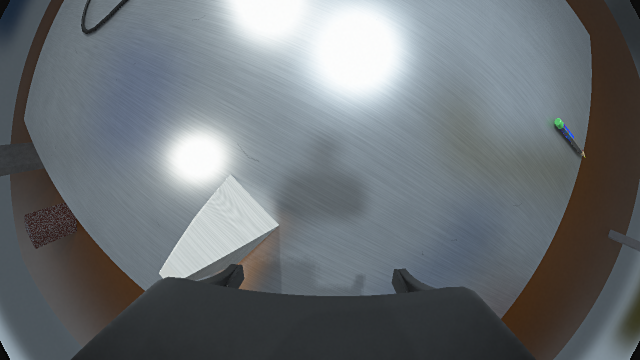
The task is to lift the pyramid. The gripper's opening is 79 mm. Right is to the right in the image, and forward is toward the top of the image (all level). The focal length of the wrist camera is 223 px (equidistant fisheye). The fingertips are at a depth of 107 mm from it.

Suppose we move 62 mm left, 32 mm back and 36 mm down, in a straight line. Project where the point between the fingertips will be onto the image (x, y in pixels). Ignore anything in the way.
(237, 280)

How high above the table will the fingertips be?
27 mm

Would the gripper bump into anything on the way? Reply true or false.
true

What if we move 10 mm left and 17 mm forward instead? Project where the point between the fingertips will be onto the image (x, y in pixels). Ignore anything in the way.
(296, 247)

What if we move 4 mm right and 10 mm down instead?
(326, 267)

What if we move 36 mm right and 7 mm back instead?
(383, 286)

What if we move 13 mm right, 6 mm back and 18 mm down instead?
(340, 268)

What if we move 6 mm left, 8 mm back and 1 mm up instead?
(305, 289)

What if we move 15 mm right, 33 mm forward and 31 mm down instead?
(345, 201)

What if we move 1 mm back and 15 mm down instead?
(318, 263)

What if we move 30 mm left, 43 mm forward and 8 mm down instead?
(258, 191)
